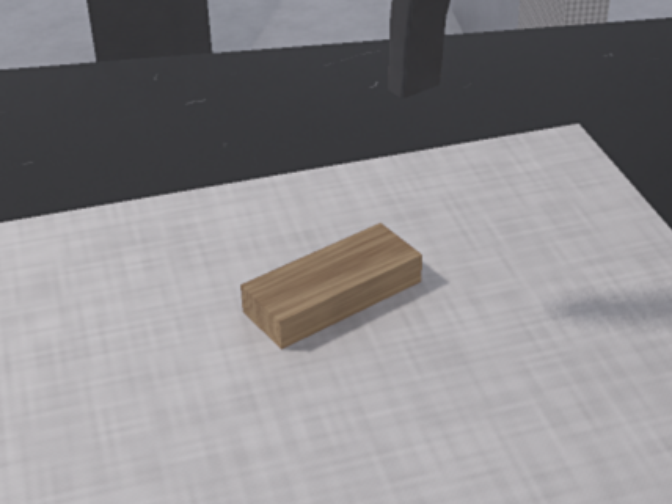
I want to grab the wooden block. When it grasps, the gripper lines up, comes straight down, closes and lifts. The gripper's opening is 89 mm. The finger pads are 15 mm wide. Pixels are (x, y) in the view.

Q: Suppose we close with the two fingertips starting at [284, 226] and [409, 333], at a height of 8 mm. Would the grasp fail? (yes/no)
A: no
